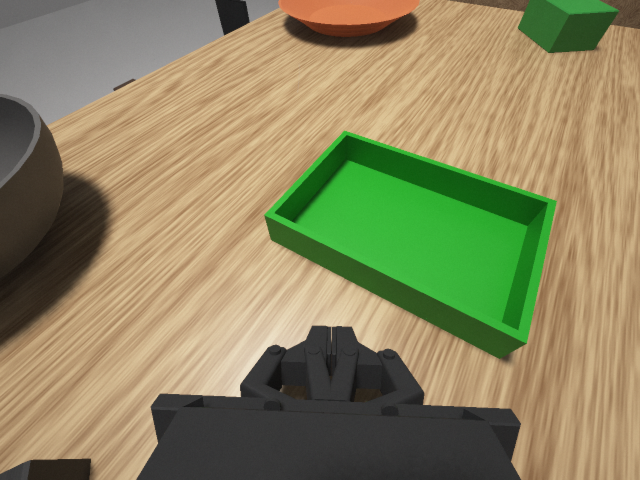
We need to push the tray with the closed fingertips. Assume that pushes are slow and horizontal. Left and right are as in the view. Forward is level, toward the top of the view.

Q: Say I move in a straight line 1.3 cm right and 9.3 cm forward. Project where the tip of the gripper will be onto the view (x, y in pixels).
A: (348, 192)

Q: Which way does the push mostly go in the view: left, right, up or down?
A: up

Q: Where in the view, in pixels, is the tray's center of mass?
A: (404, 226)

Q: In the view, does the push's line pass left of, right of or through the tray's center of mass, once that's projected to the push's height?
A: Left of it

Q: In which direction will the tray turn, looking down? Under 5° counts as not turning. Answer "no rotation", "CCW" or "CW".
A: CW

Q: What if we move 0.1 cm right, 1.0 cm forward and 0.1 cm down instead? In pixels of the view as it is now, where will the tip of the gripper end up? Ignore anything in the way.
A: (334, 315)

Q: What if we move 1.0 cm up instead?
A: (332, 330)
